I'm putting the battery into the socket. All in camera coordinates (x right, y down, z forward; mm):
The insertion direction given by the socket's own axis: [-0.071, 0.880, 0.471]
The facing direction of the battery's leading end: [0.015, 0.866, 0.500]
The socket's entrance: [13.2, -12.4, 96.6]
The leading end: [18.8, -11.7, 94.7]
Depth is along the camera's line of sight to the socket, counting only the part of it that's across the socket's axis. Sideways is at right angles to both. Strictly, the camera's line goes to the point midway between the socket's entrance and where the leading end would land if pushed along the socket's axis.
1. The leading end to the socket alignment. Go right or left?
left
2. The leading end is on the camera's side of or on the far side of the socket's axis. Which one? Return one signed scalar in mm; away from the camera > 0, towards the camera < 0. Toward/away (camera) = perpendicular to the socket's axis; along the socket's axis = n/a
-0.8
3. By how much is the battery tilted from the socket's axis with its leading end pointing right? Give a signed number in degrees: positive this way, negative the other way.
4
